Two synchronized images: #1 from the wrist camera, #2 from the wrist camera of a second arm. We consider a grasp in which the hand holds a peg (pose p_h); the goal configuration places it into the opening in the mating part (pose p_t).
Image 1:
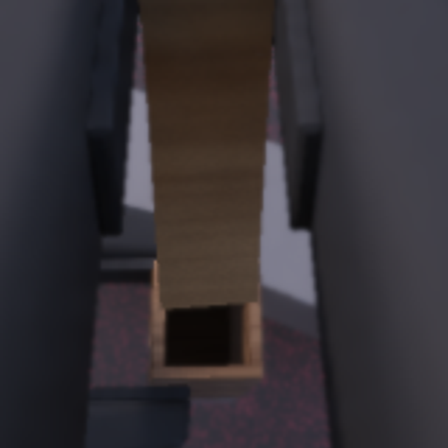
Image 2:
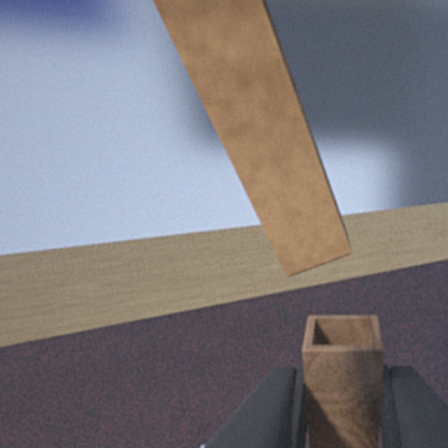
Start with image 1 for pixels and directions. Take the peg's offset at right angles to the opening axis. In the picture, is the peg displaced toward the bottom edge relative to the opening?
No
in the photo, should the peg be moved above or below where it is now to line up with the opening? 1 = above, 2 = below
2
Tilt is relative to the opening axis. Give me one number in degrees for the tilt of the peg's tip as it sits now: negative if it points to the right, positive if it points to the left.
-5°
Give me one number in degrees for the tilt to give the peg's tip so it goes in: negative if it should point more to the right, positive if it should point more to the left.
+5°
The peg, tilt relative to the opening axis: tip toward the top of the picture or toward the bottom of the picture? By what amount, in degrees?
20 deg down
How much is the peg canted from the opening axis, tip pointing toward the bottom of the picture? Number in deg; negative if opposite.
20
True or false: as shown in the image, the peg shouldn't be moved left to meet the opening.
True
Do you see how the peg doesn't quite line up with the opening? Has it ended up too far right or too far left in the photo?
It's ended up too far left.
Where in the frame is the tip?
(206, 262)
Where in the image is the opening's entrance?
(207, 318)
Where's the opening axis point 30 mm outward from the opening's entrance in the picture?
(226, 280)
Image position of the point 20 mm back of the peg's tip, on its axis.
(205, 173)
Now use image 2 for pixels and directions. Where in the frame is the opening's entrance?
(343, 330)
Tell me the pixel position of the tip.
(319, 254)
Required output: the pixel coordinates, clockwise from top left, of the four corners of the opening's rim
(315, 318), (370, 318), (374, 345), (311, 345)
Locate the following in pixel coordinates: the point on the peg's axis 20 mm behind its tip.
(272, 140)
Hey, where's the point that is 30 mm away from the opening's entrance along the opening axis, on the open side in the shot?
(342, 180)
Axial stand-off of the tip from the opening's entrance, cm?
1.72 cm
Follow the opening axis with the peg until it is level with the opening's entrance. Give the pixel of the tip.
(322, 334)
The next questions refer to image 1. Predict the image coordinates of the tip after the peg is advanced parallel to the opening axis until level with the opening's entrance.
(198, 285)
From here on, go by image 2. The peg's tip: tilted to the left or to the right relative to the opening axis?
Right
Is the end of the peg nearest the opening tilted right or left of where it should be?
right
